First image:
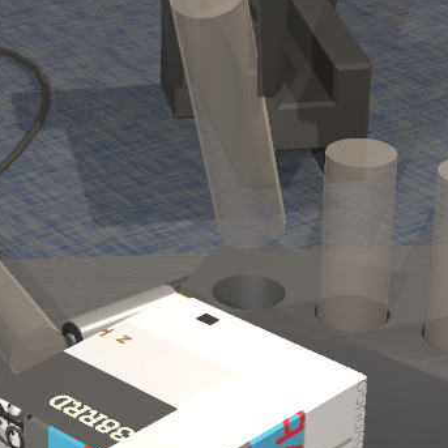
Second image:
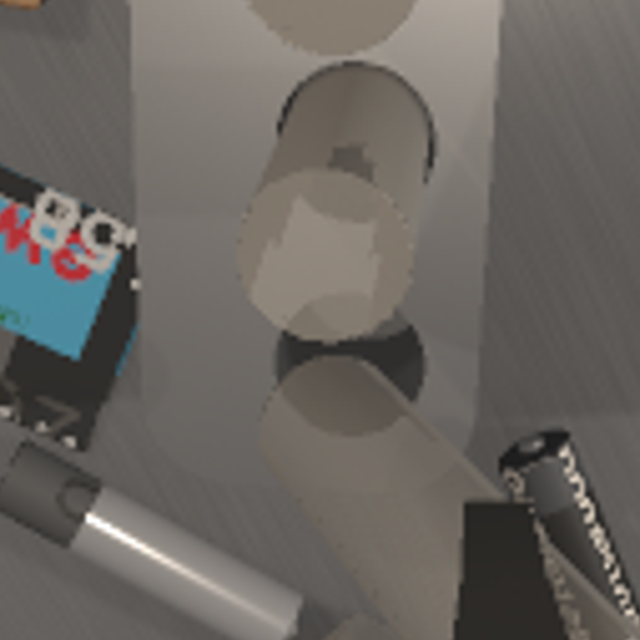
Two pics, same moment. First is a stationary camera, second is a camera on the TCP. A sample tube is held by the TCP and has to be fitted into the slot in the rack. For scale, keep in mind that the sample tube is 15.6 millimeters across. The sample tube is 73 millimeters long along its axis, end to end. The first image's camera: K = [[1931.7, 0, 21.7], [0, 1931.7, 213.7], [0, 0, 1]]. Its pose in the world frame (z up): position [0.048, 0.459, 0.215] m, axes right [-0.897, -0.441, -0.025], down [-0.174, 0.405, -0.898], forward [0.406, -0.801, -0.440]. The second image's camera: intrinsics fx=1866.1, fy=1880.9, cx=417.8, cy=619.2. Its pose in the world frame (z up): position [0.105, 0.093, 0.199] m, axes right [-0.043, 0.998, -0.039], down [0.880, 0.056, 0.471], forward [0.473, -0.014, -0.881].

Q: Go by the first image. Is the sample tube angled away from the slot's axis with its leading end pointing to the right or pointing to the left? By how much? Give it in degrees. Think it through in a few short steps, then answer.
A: Leading end at [252, 225]
50 mm back along its center line: [222, 72]
If it were straight, that would be at [258, 21]
The difference has a component of 33.8 px to the left
At about 4.66 px/mm, that's 33.8 / 4.66 = 7.3 mm
Its tail end leans asin(7.3 / 50) = 8° that way, so its leading end points to the right
=> right, 8 degrees

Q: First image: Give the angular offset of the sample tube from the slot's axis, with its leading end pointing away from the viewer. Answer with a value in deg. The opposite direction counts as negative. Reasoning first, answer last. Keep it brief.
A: If it were straight, the sample tube would be seen about 64° from end-on
It's seen about 41° from end-on
Its tail end leans 64 - 41 = 23° toward the viewer, so its leading end points away from the viewer
=> 23

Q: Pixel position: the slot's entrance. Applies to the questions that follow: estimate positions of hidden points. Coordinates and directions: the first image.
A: [248, 292]

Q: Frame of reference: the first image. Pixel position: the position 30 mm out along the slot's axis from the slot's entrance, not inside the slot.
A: [252, 175]

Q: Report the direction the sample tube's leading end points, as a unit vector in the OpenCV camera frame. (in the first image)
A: [0.21, 0.65, 0.73]

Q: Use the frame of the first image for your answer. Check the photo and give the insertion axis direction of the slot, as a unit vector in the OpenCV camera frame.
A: [0.02, 0.90, 0.44]

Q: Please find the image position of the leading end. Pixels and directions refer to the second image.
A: [325, 421]

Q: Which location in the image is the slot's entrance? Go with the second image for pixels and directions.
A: [349, 365]

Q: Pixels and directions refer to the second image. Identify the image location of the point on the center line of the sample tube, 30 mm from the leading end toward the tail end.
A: [433, 544]

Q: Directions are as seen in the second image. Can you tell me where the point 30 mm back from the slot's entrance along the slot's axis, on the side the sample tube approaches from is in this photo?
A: [328, 472]

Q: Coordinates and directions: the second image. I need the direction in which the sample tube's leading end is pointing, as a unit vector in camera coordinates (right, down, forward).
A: [-0.37, -0.46, 0.80]

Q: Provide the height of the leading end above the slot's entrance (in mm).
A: 16.8 mm

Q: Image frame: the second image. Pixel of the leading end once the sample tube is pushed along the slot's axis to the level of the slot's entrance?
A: [337, 365]

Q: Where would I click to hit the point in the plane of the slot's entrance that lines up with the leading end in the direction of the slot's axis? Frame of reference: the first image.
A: [250, 289]

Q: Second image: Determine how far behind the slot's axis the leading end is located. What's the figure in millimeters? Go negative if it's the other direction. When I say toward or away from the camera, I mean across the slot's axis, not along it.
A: 0.3
